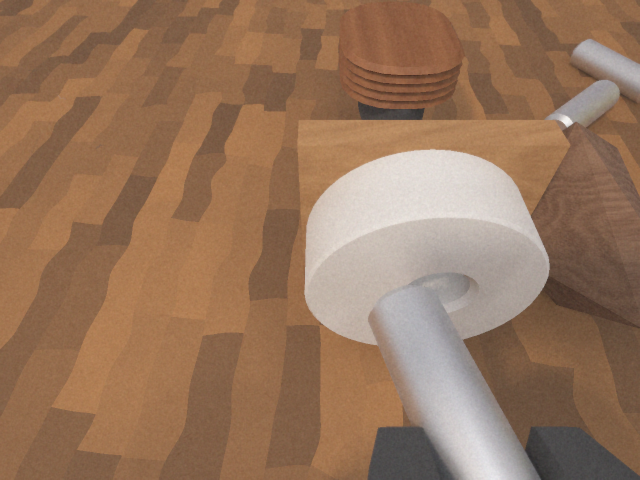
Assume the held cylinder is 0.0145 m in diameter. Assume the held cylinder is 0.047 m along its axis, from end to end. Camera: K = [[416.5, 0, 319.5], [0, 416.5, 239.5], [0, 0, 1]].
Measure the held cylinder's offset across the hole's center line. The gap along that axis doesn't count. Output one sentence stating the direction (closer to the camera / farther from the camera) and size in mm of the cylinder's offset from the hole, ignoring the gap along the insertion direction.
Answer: The cylinder is 14.8 mm closer to the camera.
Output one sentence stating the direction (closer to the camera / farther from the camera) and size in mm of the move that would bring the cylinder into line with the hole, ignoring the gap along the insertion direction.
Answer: Move it 14.8 mm farther from the camera.
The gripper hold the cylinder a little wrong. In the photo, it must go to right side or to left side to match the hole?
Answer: Right side
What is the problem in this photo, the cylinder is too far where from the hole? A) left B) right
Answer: A
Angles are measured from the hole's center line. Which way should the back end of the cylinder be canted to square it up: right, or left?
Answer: It should be canted left.
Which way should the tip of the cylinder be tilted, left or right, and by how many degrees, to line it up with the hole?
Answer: Right, 16 degrees
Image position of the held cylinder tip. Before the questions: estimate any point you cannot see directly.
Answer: (398, 300)
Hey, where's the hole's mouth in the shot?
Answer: (438, 295)
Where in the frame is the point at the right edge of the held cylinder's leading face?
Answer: (422, 290)
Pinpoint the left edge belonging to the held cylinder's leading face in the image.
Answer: (374, 311)
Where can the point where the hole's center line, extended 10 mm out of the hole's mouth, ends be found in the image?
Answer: (447, 333)
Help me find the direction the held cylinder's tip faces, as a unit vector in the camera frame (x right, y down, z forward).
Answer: [-0.28, -0.73, 0.62]
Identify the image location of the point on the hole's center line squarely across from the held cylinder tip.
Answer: (446, 329)
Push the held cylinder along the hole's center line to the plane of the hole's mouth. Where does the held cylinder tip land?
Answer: (393, 265)
